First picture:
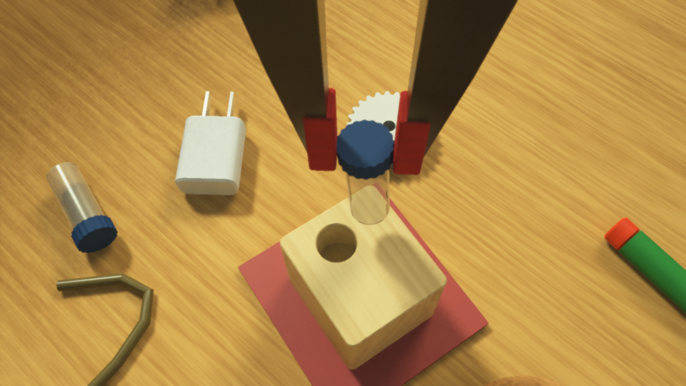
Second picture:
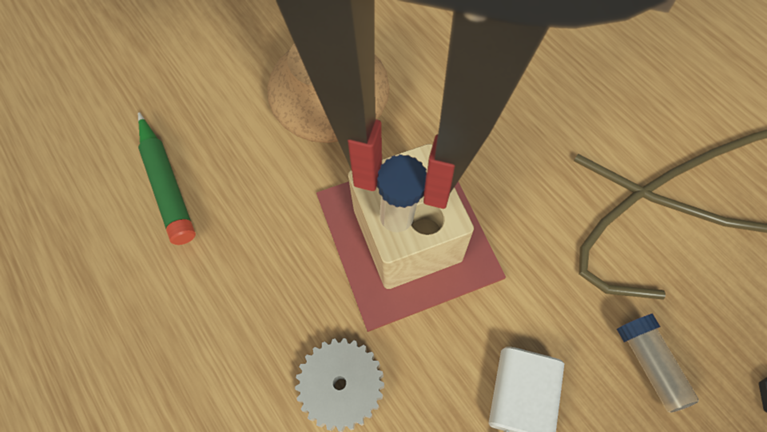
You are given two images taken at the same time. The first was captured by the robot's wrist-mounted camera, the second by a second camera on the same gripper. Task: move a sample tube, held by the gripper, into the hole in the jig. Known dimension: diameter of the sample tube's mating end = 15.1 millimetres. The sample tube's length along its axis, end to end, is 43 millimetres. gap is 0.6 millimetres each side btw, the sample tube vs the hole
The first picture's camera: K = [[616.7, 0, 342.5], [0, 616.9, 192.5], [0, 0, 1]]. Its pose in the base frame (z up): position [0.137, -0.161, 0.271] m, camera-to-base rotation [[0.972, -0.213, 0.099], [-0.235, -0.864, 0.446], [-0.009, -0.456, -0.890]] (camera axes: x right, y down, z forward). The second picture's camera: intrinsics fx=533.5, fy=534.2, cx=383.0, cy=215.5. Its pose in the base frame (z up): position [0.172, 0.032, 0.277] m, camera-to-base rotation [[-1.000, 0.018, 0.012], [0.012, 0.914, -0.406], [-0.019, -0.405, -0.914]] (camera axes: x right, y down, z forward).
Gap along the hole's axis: 13.8 mm
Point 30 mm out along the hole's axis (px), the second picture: [430, 189]
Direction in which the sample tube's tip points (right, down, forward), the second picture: [-0.03, 0.34, 0.94]
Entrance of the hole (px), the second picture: [426, 218]
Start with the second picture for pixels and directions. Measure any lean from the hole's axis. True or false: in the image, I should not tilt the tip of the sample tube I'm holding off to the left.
True
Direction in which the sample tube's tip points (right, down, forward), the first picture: [0.08, 0.51, 0.86]
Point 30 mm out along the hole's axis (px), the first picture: [335, 210]
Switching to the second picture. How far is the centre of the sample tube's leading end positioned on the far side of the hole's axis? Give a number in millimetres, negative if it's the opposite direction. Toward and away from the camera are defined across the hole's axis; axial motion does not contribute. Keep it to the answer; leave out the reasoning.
-6.6
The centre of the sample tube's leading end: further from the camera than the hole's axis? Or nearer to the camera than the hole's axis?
Nearer
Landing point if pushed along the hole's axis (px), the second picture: [396, 228]
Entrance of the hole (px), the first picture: [336, 242]
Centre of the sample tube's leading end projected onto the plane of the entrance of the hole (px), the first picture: [368, 223]
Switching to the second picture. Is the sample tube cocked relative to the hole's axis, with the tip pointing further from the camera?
Yes
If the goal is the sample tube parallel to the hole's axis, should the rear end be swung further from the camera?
Yes
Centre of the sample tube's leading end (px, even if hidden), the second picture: [396, 216]
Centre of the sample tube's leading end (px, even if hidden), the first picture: [369, 208]
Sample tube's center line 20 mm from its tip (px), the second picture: [399, 200]
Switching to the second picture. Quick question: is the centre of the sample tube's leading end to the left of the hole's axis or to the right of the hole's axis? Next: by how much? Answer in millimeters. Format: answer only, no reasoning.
13.9 mm left
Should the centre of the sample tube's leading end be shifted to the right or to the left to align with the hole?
Right
